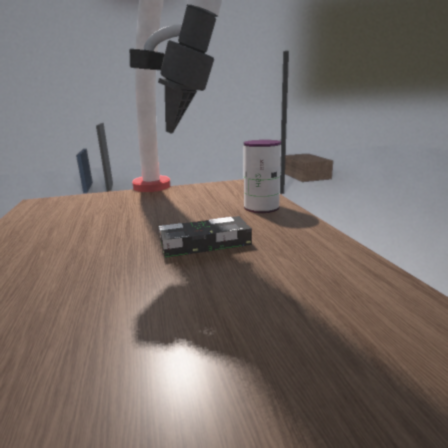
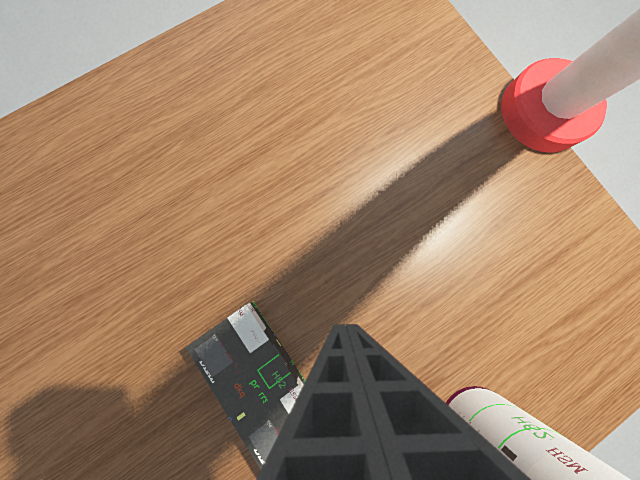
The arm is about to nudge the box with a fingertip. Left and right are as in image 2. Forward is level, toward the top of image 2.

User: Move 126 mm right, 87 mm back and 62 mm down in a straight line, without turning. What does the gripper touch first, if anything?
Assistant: The can
